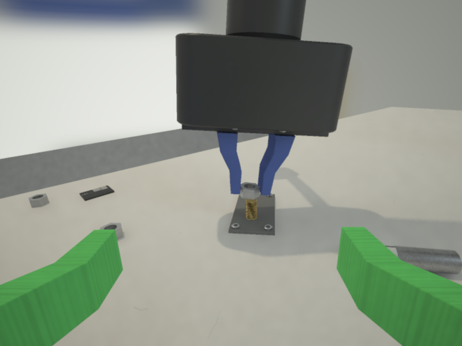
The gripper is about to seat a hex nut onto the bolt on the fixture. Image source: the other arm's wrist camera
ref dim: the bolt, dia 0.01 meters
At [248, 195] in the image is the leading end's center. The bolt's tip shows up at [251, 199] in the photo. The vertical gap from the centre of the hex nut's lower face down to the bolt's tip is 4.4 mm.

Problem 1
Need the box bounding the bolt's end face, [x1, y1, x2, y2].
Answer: [245, 197, 256, 202]
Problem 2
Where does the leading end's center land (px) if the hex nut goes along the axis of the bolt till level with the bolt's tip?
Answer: [248, 199]
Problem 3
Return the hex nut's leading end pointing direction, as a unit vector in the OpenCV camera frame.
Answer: [-0.06, 0.93, 0.35]
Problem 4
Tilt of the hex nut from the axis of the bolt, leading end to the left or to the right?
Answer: left
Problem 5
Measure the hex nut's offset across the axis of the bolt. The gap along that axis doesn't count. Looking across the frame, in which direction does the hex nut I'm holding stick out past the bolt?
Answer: To the left.
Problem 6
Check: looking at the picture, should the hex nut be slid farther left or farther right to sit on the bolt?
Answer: Farther right
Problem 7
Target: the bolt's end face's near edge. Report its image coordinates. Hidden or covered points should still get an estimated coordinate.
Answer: [251, 202]
